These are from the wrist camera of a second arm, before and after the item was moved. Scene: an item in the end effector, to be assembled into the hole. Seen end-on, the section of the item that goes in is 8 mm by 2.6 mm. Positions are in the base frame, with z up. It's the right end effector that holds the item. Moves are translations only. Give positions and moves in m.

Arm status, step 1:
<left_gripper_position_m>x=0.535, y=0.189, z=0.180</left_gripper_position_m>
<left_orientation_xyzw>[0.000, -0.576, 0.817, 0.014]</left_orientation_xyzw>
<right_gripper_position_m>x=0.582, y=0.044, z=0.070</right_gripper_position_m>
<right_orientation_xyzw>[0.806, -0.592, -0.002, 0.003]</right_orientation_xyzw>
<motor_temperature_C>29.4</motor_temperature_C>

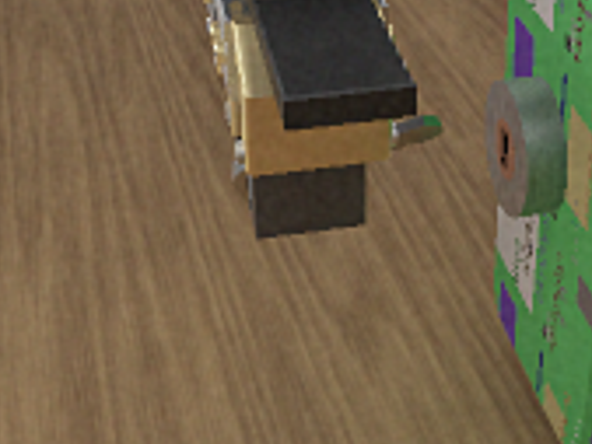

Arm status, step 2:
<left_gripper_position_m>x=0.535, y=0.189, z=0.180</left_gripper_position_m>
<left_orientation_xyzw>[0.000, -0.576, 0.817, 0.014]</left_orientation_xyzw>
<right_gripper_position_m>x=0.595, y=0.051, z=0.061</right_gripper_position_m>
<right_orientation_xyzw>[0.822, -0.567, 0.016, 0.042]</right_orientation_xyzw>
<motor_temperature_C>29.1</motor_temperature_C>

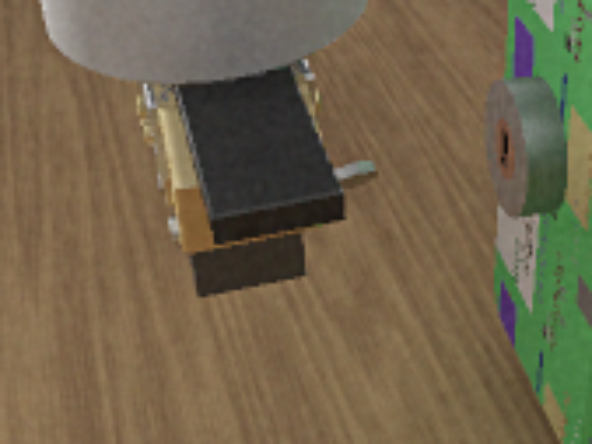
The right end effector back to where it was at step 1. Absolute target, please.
x=0.582, y=0.044, z=0.070
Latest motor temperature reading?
29.1 C
